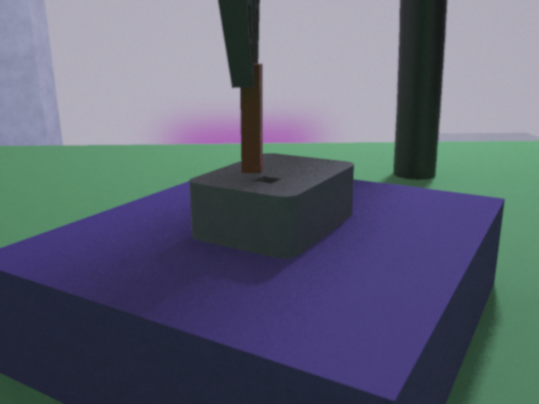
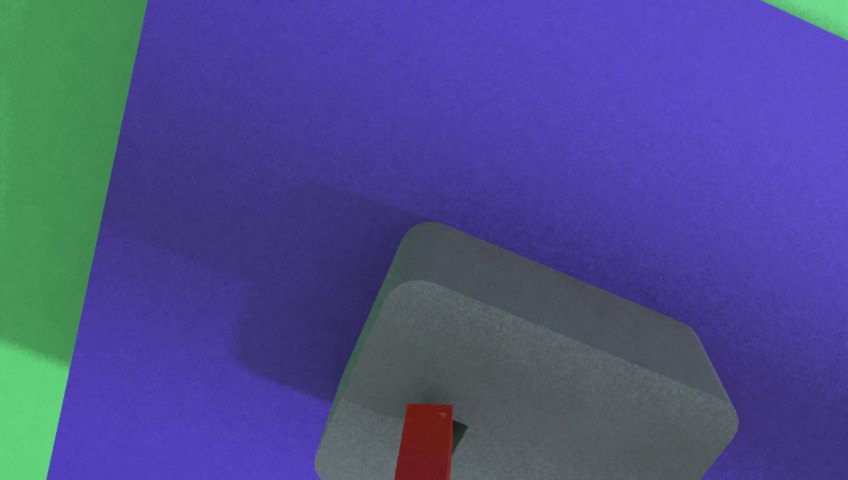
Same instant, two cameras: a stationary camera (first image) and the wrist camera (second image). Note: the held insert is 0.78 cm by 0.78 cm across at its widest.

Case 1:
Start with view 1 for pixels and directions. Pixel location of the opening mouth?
[267, 179]
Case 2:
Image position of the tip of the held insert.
[252, 171]
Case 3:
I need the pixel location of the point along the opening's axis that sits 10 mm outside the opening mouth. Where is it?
[267, 155]
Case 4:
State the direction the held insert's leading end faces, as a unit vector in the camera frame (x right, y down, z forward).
[0.00, 0.96, 0.29]
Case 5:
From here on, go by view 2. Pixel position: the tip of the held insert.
[430, 421]
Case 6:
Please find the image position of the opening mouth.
[436, 435]
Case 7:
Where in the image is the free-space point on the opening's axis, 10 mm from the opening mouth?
[432, 474]
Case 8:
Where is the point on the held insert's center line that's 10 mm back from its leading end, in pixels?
[425, 463]
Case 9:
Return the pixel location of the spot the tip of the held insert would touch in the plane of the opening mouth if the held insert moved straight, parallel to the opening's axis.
[432, 408]
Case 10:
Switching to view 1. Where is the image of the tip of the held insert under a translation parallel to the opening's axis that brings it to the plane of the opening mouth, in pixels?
[252, 179]
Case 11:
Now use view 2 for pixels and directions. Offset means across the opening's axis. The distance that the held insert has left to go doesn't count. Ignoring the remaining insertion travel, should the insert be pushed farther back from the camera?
Yes.
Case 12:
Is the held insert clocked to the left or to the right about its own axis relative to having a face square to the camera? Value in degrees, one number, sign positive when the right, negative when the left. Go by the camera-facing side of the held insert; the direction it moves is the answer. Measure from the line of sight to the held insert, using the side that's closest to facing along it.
-7
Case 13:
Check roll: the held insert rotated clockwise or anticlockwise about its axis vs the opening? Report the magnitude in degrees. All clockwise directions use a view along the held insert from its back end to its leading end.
24 deg anticlockwise
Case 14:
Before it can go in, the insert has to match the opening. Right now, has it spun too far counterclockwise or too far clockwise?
counterclockwise
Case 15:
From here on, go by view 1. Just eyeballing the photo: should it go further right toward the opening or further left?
It should go further right.
